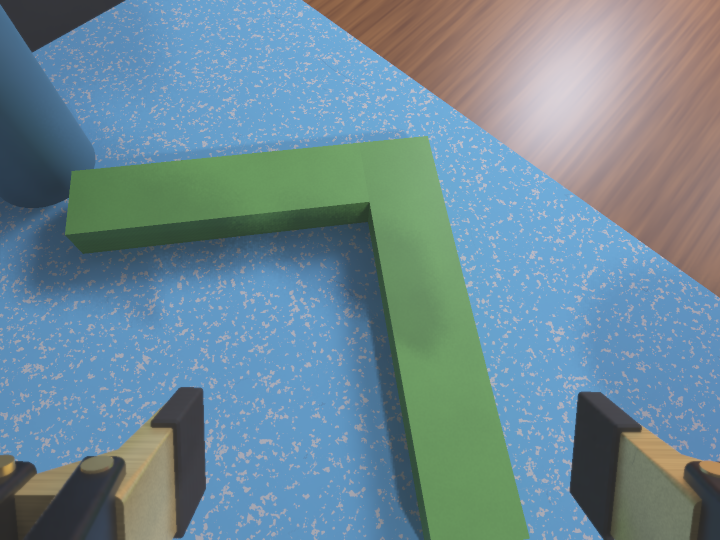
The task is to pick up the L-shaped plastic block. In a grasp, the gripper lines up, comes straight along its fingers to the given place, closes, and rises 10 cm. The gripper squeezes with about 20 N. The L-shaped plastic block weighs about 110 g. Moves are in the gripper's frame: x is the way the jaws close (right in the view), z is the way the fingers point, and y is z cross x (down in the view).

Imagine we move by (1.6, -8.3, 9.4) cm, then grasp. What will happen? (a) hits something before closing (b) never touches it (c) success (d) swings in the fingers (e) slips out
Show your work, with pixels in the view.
Open fingertips: (309, 114) and (530, 119)
Their height above the table: 4.1 cm
Way in: clear.
Between the pads: nothing. They close 2.3 cm short of it.
Answer: b

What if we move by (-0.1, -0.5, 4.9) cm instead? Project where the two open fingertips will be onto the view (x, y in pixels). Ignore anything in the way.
(241, 350) and (505, 353)

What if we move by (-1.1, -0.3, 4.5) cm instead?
(206, 360) and (476, 363)

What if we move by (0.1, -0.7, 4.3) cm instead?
(247, 349) and (520, 353)

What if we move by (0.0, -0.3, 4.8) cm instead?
(246, 357) and (511, 361)

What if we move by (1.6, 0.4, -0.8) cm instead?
(273, 474) and (662, 477)
